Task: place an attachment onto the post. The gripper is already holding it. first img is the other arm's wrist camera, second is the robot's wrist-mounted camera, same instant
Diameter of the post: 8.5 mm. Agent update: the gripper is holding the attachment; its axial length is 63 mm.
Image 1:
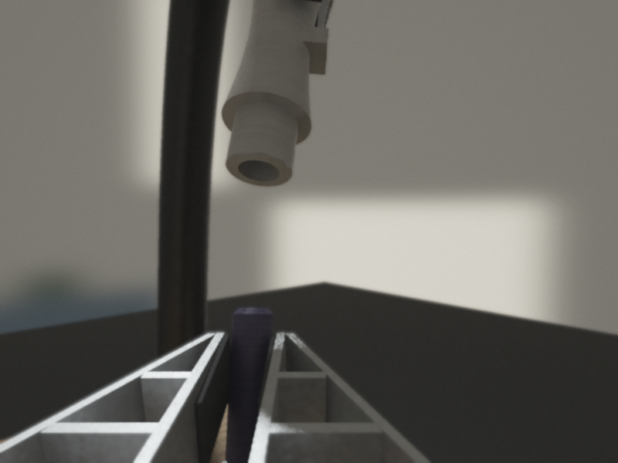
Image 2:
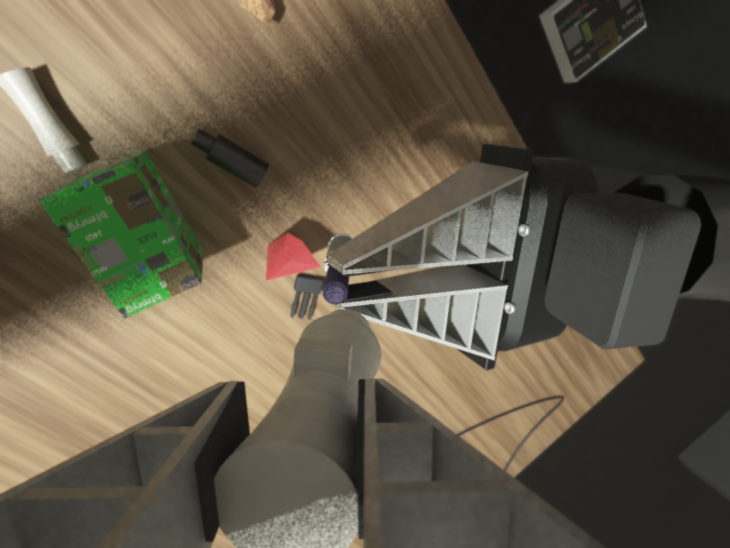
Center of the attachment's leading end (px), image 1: (258, 171)
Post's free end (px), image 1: (253, 308)
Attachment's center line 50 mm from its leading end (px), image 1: (285, 7)
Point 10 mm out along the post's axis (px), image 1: (255, 262)
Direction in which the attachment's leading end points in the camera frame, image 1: [-0.10, 0.93, -0.35]
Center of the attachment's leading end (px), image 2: (345, 334)
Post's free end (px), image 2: (334, 294)
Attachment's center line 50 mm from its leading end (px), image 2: (305, 449)
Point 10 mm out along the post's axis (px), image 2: (332, 306)
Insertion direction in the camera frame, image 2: [0.00, -0.35, 0.94]
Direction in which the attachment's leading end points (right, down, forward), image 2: [0.09, -0.25, 0.96]
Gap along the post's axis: 29 mm
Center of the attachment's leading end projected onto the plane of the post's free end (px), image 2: (349, 292)
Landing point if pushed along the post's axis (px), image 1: (253, 307)
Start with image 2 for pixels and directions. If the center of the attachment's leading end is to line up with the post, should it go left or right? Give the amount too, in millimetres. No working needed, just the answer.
Left, 5 mm
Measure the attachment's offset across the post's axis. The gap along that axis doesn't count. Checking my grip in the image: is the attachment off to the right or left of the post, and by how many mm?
Right, 5 mm
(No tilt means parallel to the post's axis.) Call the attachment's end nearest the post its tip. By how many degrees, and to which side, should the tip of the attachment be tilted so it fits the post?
6° to the left
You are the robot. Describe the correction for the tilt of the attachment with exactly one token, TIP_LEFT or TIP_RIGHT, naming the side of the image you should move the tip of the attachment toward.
TIP_LEFT
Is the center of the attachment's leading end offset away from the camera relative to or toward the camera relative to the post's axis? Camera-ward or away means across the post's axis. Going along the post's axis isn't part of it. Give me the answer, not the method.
Toward
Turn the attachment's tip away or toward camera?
toward
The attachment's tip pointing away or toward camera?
away
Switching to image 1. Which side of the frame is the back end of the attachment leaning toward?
Right
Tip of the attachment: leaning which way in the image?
Left
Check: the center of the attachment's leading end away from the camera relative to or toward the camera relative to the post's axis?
Toward
